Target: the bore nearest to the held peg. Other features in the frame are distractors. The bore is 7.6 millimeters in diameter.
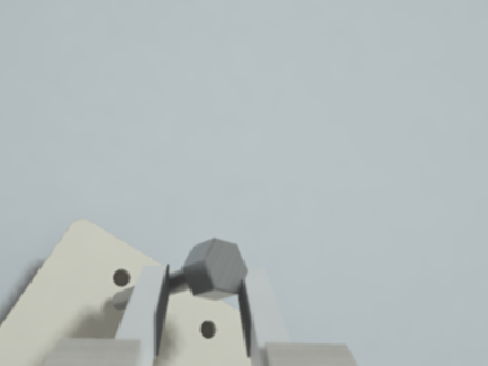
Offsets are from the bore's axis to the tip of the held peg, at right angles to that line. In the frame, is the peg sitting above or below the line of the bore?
Below
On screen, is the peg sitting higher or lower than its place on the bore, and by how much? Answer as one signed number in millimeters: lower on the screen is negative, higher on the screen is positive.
-10.5 mm
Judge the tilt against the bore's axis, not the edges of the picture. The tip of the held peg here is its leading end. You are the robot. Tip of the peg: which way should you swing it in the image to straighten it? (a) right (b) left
a
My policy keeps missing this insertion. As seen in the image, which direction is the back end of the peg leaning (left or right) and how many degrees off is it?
Right, 21 degrees
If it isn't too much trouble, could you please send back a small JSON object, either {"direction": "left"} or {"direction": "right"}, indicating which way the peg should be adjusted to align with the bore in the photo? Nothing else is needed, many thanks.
{"direction": "right"}
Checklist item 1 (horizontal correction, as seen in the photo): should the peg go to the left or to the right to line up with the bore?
Right
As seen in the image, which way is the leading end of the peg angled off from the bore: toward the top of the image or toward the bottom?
bottom
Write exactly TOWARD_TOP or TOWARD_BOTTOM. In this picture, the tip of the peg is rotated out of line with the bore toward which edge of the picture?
TOWARD_BOTTOM
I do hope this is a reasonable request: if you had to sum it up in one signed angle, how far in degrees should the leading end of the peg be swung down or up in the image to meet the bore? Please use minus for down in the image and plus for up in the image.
+4°
